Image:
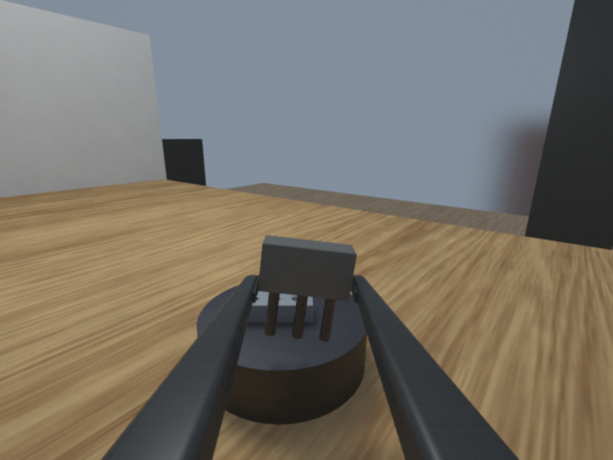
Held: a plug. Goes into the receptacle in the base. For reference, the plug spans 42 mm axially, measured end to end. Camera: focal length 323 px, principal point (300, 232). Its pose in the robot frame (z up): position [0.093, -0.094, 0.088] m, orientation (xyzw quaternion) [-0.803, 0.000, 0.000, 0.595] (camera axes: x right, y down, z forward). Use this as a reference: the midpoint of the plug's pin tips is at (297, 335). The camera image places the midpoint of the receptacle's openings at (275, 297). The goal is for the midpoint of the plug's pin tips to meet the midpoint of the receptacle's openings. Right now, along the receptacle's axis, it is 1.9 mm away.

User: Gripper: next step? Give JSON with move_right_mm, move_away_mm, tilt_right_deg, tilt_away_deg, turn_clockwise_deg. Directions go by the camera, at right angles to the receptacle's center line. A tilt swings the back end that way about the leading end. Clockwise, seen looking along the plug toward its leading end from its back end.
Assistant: {"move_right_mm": -10.4, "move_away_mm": 38.5, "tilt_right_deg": -7, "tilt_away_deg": -3, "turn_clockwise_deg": 0}
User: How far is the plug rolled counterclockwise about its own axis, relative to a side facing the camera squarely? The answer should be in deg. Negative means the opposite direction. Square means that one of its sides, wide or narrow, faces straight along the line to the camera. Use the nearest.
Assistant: 4
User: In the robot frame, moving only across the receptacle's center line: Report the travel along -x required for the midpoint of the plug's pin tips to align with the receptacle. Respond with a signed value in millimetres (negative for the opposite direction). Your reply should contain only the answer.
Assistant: 12.5
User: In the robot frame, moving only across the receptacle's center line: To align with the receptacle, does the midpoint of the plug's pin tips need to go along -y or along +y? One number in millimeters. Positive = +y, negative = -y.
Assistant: 37.9
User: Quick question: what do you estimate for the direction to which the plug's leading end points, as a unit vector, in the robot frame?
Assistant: [-0.12, -0.05, -0.99]
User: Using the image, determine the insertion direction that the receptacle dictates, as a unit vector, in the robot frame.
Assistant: [0.00, 0.00, -1.00]
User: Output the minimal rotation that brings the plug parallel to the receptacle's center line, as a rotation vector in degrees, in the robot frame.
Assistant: [3, -7, 0]
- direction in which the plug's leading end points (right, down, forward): [-0.12, 0.96, 0.24]
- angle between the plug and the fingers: 94°
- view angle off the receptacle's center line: 62°
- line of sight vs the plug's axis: 58°
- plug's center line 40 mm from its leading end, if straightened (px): (296, 249)
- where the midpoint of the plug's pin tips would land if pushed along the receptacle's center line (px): (297, 339)
